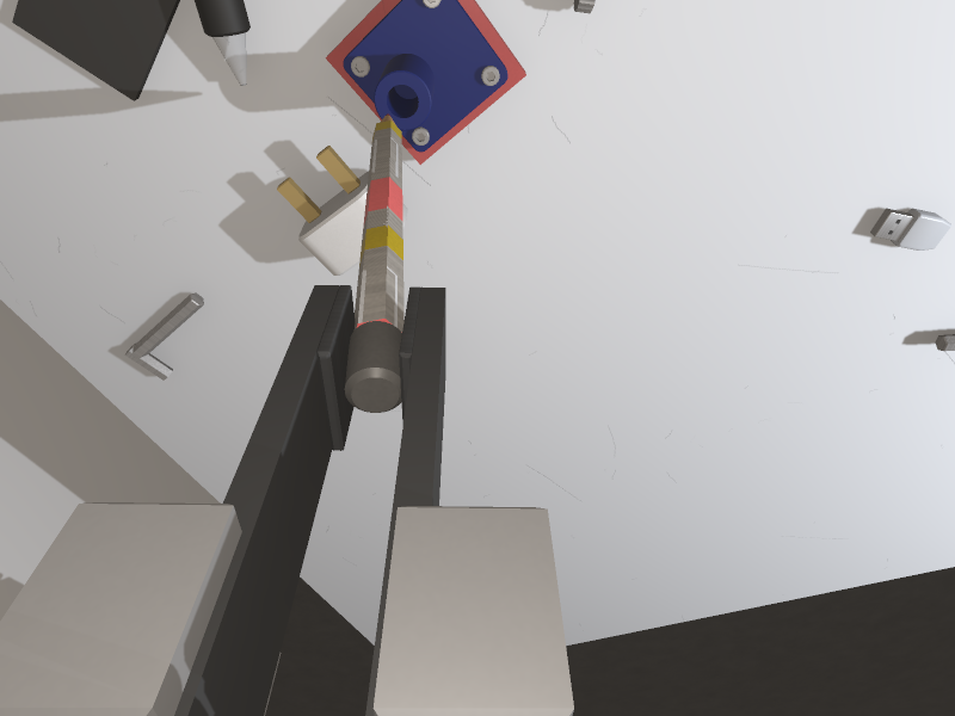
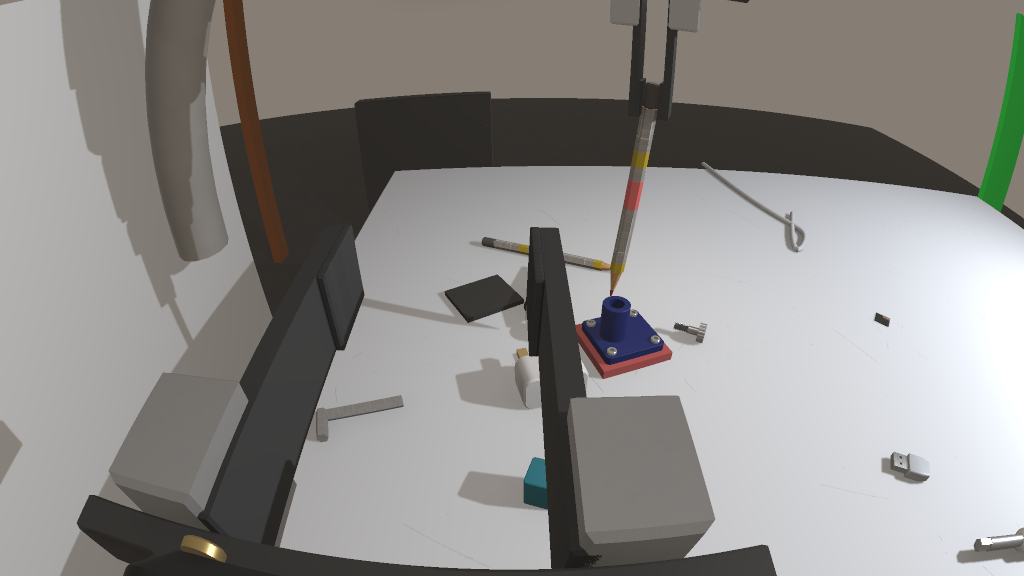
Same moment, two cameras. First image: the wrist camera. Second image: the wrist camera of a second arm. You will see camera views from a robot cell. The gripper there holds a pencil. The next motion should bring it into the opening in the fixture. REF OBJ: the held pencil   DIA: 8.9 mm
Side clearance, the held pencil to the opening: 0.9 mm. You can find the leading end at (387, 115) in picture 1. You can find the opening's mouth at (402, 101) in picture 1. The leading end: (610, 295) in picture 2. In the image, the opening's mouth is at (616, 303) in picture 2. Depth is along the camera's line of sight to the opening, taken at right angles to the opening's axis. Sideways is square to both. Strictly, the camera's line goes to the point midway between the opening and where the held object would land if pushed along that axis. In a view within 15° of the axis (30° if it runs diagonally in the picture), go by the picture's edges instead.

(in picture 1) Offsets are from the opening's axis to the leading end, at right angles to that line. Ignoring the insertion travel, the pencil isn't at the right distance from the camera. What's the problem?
It's too far from the camera.
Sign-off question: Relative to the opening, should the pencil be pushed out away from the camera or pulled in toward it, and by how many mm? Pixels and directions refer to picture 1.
In toward the camera, 3.8 mm
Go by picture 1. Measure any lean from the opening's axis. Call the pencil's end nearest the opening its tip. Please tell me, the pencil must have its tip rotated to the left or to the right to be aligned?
To the right.
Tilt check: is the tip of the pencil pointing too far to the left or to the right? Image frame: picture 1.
left
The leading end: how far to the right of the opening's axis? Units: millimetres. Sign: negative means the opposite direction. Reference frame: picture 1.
-3.1
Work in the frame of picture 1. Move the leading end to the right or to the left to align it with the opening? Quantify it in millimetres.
3.1 mm right
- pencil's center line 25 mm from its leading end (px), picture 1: (386, 140)
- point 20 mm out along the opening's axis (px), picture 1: (396, 120)
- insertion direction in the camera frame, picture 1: [-0.01, -0.62, 0.79]
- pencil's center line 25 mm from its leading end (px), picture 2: (618, 263)
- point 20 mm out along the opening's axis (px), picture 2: (620, 277)
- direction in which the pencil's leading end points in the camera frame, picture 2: [-0.07, 0.82, 0.57]
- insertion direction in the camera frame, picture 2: [0.01, 0.84, 0.54]
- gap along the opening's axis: 6.8 mm
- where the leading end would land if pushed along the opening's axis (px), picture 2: (609, 304)
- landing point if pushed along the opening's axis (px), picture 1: (390, 108)
